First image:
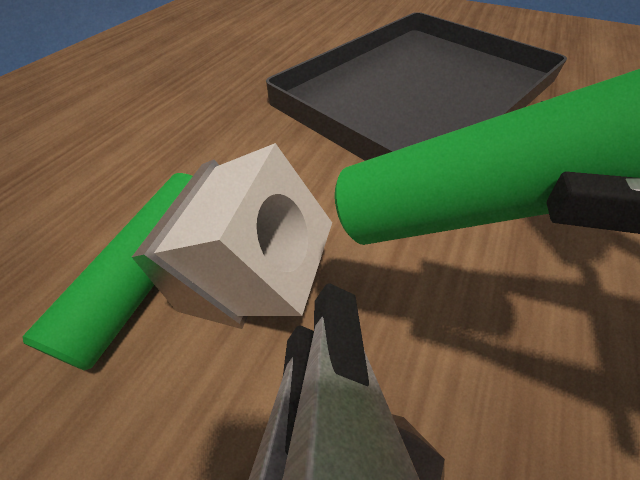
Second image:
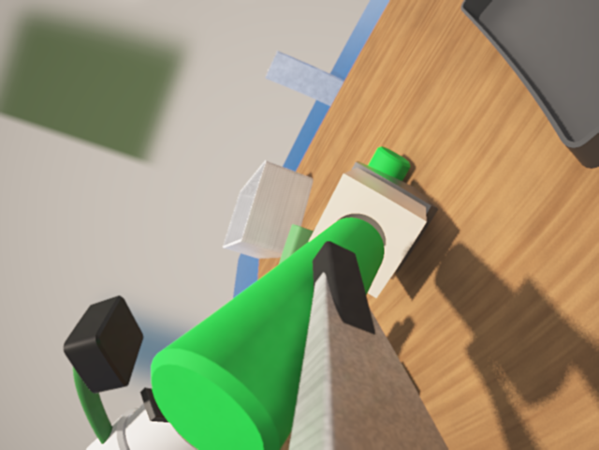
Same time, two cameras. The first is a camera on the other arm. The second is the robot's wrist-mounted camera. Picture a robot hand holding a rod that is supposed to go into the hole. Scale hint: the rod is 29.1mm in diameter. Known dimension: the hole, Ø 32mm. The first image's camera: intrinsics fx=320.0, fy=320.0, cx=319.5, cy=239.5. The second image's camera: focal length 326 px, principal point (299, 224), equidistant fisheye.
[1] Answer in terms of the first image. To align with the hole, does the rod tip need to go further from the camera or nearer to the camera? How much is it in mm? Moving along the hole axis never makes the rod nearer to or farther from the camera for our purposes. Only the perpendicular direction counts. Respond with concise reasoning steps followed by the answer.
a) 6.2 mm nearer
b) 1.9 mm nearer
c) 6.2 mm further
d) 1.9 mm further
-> The first image: leading end at (353, 206), hole at (284, 232)
The second image: leading end at (353, 248), hole at (357, 241)
Let g be the gap along the axis, d the offset away from the first image's camera, and s the offset downward in the first image
s ≈ -4.6 mm
In the first image it looks 26.6 mm out along the axis: 0.78 g + 0.63 d + 0.01 s = 26.6
In the second image it looks 3.3 mm out along the axis: 0.36 g - 0.73 d + 0.59 s = 3.3
Solving: g = 29.2 mm, d = 6.2 mm
=> a
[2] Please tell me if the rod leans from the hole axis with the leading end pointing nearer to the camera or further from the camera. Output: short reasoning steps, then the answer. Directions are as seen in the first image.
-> If it were straight, the rod would be seen about 64° from end-on
It's seen about 63° from end-on
Its tail end leans 64 - 63 = 1° nearer to the camera, so its leading end points further from the camera
=> Further
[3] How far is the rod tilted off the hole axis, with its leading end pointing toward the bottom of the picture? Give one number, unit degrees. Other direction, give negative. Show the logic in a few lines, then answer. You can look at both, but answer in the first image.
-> Leading end at (353, 206)
50 mm back along its center line: (506, 168)
If it were straight, that would be at (507, 173)
The difference has a component of 5.1 px toward the top of the picture
At about 3.53 px/mm, that's 5.1 / 3.53 = 1.4 mm
Its tail end leans asin(1.4 / 50) = 2° that way, so its leading end points toward the bottom of the picture
=> 2
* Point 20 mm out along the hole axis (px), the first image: (326, 225)
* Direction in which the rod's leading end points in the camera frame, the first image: [-0.81, 0.16, 0.57]
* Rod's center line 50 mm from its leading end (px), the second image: (314, 295)
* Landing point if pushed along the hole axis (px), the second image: (364, 231)
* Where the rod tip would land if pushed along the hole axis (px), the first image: (291, 220)
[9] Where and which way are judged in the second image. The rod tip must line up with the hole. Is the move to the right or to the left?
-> Left
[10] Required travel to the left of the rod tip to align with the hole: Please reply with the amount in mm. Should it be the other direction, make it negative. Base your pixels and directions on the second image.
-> 3.9
